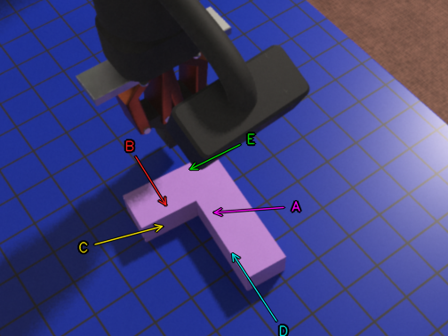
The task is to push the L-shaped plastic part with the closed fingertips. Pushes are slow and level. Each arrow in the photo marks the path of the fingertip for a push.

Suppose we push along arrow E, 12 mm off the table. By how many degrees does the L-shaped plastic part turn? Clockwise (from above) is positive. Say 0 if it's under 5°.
-23

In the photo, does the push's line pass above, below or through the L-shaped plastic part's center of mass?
Above it

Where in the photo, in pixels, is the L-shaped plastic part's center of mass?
[208, 214]

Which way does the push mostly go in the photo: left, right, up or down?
left

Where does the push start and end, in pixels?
From [240, 144] to [190, 169]
